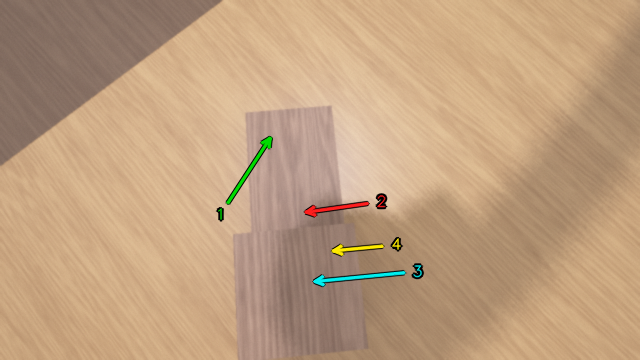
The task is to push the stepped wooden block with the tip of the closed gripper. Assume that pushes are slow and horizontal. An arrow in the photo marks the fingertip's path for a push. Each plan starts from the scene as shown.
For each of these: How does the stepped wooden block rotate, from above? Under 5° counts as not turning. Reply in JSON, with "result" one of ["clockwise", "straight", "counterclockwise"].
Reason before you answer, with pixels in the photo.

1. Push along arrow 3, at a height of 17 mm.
Center of mass: (299, 254)
Path: (403, 272) to (315, 281)
Looking along the push, its line passes 17 mm left of the center of mass.
Pushing on the left turns it clockwise.
Answer: {"result": "clockwise"}

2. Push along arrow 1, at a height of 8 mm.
Center of mass: (299, 254)
Path: (228, 202) to (270, 138)
Looking along the push, its line passes 58 mm left of the center of mass.
Pushing on the left turns it clockwise.
Answer: {"result": "clockwise"}
